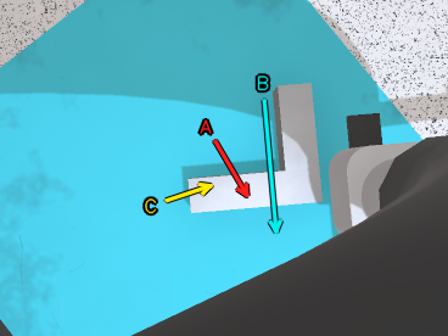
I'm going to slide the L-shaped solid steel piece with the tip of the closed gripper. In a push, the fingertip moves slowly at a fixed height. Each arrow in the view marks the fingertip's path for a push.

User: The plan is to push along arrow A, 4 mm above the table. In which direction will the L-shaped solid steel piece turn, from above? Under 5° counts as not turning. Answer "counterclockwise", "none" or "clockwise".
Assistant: counterclockwise
